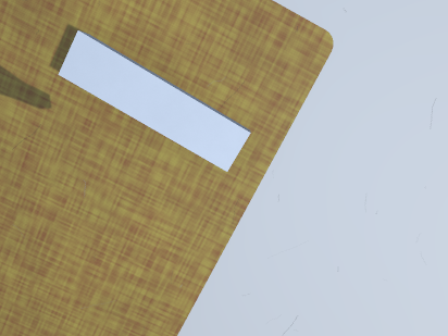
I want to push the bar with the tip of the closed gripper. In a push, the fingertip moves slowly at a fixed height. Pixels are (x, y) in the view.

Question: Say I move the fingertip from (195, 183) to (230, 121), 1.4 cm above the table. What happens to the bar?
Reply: It slides, and turns counterclockwise by about 25° (seen from above).
